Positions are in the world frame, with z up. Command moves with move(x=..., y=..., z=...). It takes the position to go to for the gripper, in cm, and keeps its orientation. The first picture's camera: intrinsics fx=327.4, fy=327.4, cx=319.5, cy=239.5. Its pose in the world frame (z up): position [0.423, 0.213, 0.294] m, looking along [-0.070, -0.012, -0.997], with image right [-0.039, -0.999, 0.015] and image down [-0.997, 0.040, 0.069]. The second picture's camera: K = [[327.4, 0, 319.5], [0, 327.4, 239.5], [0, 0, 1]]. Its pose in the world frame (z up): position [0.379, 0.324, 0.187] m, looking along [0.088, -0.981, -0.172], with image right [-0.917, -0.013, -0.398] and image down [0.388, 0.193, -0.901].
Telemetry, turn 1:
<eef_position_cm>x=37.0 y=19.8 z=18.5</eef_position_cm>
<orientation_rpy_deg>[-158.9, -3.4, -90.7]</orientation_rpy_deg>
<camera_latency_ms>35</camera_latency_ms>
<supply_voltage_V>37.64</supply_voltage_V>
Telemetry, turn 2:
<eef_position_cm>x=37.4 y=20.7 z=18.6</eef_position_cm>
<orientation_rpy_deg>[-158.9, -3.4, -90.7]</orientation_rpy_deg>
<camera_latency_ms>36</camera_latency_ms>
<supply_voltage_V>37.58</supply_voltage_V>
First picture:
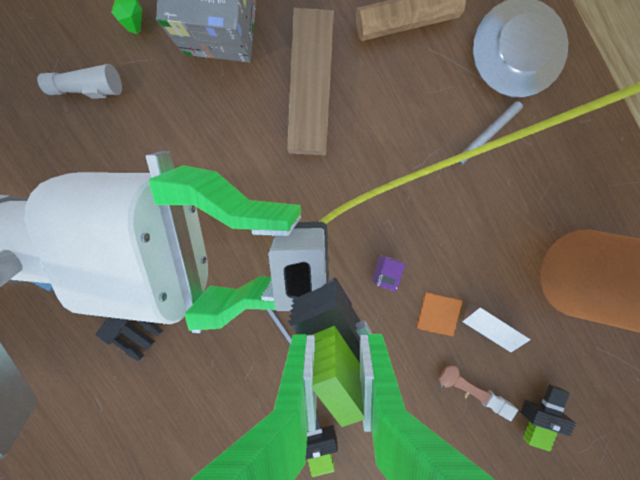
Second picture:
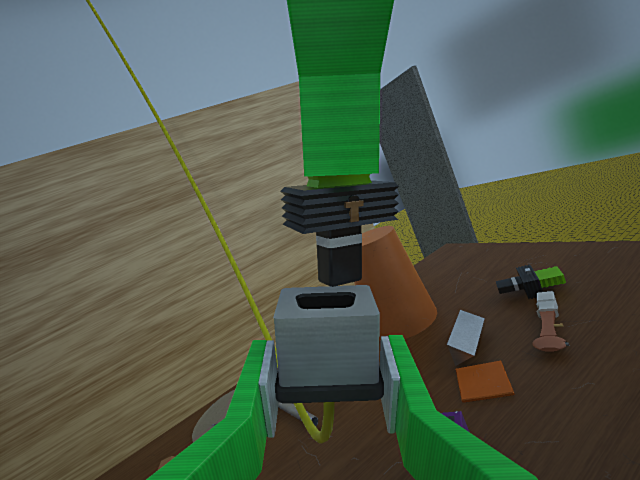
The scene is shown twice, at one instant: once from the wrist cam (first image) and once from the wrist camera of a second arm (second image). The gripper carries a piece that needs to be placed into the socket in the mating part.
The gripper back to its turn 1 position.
move(x=37.0, y=19.8, z=18.5)
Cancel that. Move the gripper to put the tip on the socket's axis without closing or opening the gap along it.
move(x=38.0, y=22.4, z=18.7)
